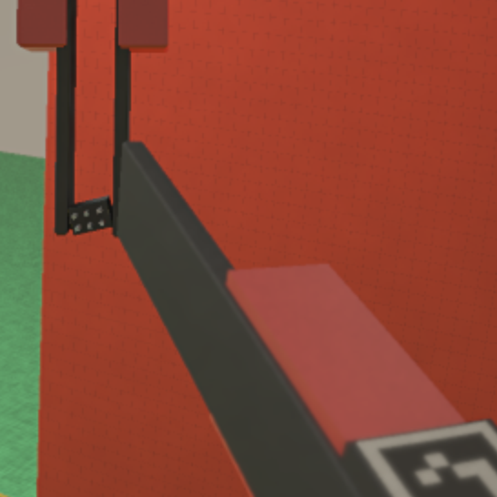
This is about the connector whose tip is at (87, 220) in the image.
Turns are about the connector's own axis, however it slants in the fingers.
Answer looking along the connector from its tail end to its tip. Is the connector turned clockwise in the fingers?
Yes
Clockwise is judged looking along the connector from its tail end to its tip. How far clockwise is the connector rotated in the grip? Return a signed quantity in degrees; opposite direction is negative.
15
